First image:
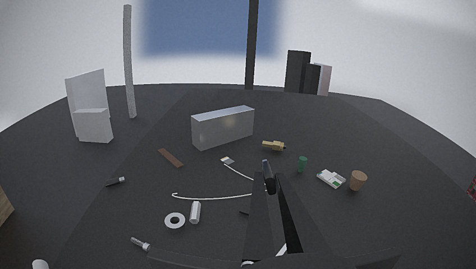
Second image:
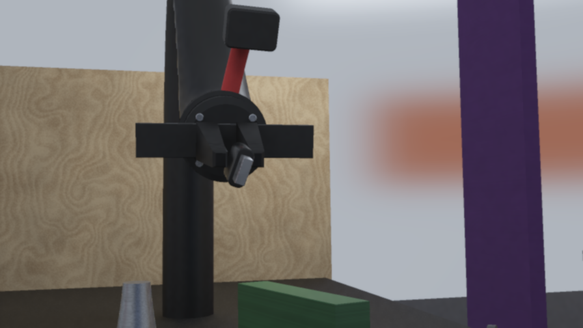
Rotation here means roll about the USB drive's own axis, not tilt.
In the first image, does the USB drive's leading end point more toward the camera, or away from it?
away

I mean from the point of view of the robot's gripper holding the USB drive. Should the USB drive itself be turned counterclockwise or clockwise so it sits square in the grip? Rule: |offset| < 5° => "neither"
clockwise
